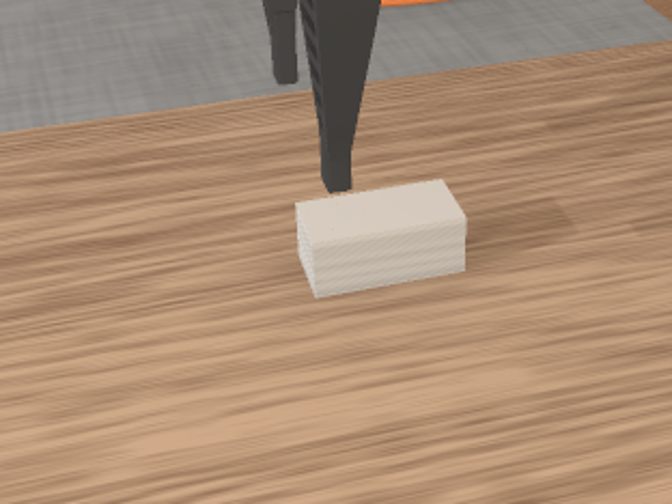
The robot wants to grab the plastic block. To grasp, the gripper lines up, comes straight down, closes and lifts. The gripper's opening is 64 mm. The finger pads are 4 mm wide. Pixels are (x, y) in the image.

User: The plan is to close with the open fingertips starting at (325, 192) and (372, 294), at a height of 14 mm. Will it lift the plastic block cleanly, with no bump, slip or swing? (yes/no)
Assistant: yes
